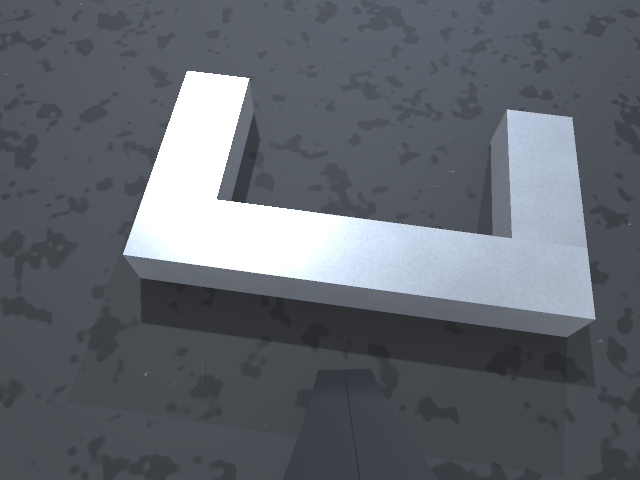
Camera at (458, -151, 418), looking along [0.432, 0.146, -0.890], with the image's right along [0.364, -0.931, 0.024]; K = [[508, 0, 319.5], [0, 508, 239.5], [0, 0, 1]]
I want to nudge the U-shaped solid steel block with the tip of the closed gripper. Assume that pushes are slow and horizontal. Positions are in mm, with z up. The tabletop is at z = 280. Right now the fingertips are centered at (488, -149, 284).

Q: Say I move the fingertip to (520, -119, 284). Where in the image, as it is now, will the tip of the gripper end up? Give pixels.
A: (284, 238)

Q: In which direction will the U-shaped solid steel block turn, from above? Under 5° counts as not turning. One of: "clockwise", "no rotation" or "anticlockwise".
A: clockwise
